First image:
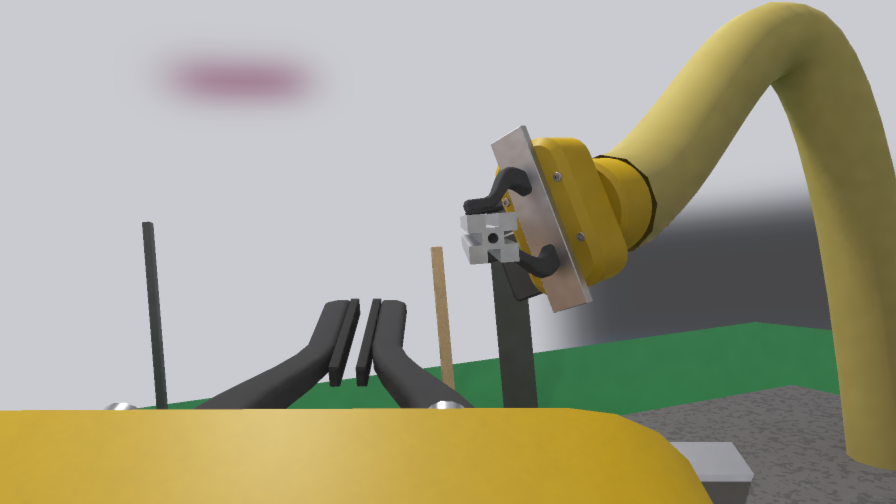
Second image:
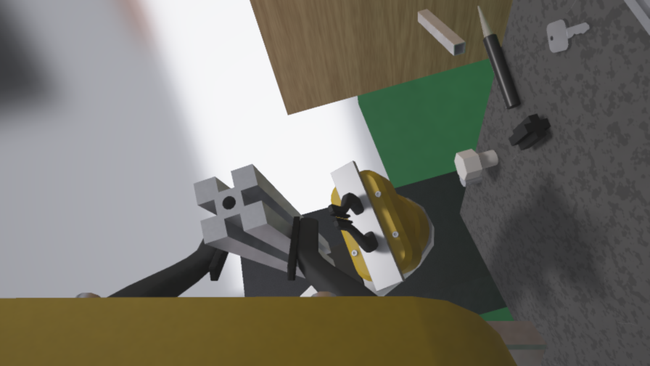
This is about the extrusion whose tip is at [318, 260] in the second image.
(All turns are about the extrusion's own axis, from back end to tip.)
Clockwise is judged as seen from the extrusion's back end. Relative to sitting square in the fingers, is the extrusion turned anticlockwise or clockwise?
Anticlockwise
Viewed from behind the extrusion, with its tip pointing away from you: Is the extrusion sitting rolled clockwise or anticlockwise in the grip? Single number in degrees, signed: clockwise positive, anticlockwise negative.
-16.0
